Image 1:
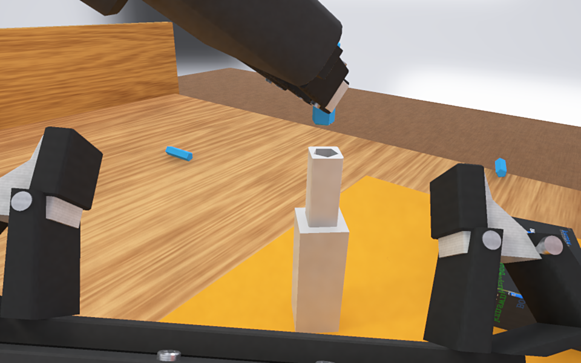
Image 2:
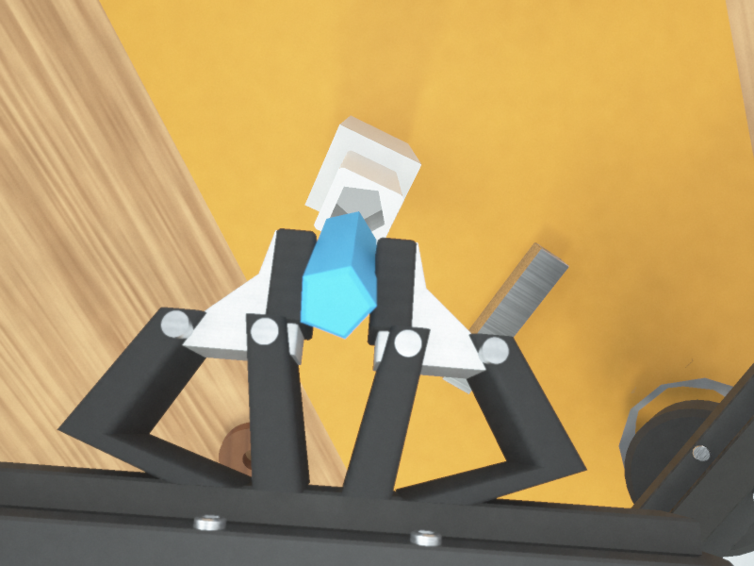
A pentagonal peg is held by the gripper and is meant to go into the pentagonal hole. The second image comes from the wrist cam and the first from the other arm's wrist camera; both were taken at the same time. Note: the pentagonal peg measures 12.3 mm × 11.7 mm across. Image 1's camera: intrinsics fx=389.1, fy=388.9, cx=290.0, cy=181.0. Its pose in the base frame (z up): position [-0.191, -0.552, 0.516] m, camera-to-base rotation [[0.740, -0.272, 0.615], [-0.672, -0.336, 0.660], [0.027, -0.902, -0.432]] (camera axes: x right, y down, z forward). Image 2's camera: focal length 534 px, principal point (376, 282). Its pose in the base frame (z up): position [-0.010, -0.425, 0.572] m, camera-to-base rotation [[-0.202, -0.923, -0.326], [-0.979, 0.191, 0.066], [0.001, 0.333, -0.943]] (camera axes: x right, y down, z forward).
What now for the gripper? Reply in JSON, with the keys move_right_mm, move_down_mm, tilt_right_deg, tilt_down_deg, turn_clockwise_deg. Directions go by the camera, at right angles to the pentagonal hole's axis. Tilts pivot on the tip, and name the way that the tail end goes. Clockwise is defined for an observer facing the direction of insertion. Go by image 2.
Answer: {"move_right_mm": 1.8, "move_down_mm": -1.9, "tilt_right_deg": 0, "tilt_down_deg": 0, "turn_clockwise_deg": 20}
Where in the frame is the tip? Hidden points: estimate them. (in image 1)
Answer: (322, 122)
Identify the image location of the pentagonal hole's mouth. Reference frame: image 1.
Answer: (325, 152)
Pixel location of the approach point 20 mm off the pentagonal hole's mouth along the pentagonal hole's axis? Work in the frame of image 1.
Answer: (327, 117)
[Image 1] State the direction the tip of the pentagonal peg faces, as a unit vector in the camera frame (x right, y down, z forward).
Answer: [-0.03, 0.90, 0.43]
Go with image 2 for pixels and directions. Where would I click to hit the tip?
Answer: (348, 236)
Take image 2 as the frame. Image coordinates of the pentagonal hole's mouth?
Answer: (358, 212)
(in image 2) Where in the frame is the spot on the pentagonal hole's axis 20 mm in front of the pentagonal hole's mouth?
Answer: (355, 230)
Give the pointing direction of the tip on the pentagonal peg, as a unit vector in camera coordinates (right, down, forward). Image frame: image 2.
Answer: [0.00, -0.33, 0.94]
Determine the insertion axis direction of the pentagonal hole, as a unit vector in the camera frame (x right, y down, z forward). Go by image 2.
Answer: [0.00, -0.33, 0.94]
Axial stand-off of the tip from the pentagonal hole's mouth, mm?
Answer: 17 mm
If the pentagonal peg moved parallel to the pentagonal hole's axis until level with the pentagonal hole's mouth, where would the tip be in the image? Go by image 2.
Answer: (351, 219)
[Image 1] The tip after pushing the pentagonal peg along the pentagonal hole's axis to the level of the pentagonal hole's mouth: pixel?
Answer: (320, 151)
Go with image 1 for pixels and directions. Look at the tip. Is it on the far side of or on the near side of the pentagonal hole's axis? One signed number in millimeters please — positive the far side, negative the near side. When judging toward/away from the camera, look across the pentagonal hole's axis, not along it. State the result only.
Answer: 0
